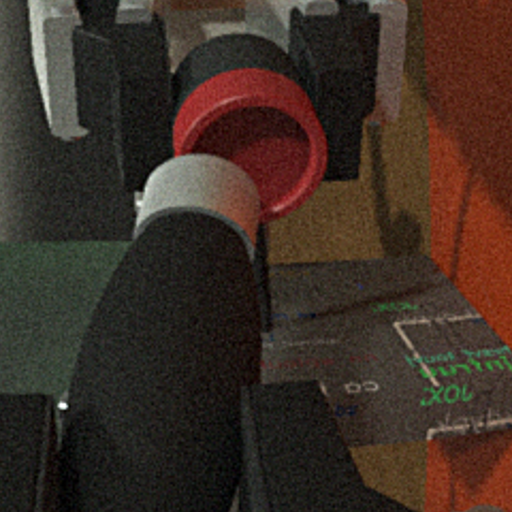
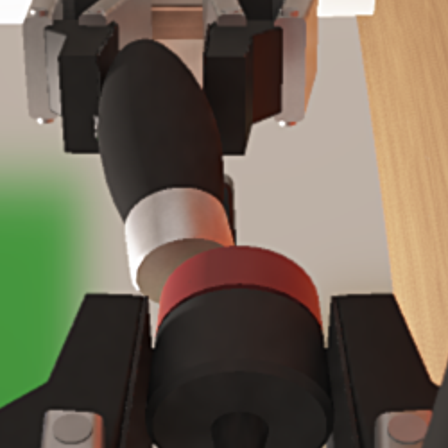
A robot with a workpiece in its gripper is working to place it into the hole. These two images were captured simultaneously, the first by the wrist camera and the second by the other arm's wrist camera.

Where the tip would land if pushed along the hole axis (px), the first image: (199,170)
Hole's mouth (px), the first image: (253,163)
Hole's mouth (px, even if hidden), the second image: (239,307)
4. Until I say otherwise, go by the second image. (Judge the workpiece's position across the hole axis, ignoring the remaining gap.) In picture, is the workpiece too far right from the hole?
No
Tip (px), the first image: (203,195)
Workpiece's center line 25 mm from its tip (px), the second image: (166,180)
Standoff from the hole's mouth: 8.1 mm
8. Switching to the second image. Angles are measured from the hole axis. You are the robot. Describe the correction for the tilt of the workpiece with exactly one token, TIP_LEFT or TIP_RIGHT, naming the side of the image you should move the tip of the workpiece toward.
TIP_LEFT
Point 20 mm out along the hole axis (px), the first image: (269,229)
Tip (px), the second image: (186,273)
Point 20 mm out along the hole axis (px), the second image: (239,239)
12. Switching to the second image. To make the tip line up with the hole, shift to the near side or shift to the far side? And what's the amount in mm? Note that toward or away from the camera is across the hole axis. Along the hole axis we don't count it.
0.3 mm to the far side
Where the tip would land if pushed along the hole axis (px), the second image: (183,303)
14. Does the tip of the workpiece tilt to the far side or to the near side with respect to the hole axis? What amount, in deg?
11 degrees to the far side
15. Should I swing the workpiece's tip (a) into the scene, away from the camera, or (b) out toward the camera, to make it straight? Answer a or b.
b
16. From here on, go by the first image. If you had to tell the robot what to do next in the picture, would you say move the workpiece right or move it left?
I'd say move it right.
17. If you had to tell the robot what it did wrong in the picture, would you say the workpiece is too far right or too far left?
I'd say it's too far left.
